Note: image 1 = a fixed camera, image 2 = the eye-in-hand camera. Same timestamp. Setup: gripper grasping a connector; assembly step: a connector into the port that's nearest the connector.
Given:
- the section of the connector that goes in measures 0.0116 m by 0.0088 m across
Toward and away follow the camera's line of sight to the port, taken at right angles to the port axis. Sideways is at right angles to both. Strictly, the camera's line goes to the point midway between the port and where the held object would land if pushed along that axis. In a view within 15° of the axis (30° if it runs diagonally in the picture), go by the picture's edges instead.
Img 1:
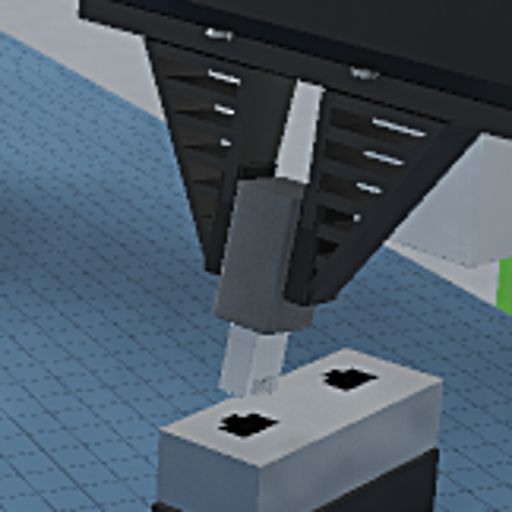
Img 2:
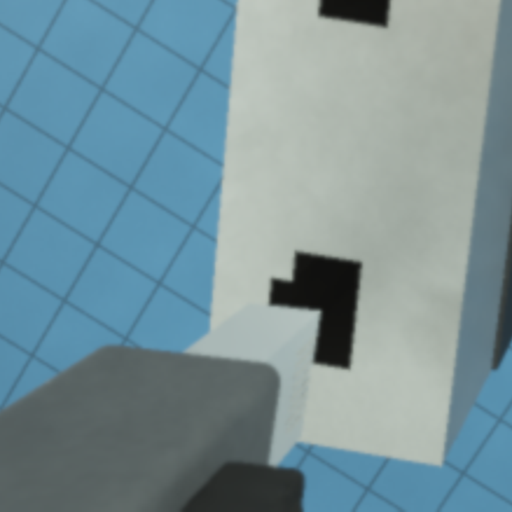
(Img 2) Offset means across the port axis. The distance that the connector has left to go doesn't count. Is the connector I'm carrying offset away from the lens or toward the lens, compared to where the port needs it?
It's offset away from the lens.

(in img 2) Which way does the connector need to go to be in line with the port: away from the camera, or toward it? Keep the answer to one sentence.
It needs to go toward the camera.

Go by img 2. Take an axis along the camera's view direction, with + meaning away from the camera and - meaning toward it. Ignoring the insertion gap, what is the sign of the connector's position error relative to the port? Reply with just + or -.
+

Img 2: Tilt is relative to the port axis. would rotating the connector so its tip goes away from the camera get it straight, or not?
no

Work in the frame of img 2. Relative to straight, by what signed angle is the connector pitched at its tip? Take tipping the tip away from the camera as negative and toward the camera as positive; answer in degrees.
-8.8°

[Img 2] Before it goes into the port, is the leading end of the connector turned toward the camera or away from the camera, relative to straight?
away
